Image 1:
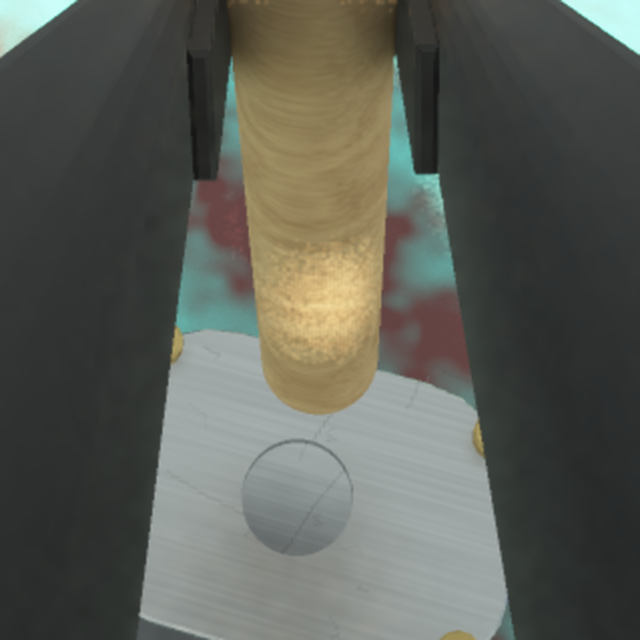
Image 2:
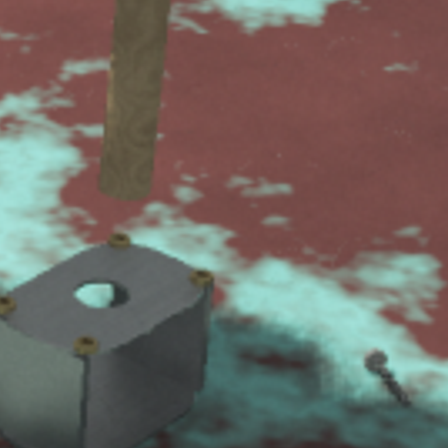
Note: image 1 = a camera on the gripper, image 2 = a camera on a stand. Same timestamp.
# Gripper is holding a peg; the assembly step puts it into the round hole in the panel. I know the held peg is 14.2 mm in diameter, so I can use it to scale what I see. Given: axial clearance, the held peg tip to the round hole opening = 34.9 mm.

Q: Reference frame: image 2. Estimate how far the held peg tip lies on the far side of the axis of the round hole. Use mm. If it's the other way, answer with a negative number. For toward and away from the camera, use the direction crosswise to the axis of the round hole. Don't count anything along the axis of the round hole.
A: -3.0
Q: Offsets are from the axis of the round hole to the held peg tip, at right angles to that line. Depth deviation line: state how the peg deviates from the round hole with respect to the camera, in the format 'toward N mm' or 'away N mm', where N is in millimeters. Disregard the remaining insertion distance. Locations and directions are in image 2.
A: toward 3.0 mm
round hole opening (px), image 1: (297, 495)
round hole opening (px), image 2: (102, 293)
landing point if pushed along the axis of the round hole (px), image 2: (116, 299)
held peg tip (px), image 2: (124, 189)
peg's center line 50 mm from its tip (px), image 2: (141, 16)
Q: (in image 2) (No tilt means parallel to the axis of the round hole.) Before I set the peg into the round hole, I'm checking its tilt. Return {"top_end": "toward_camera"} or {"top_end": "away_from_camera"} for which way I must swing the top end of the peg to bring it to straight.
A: {"top_end": "toward_camera"}
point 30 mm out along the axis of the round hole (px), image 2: (108, 198)
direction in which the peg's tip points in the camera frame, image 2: [-0.05, 0.91, 0.40]
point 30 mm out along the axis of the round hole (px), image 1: (307, 411)
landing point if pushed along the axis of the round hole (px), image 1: (306, 460)
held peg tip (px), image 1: (319, 356)
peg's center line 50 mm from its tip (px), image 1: (315, 131)
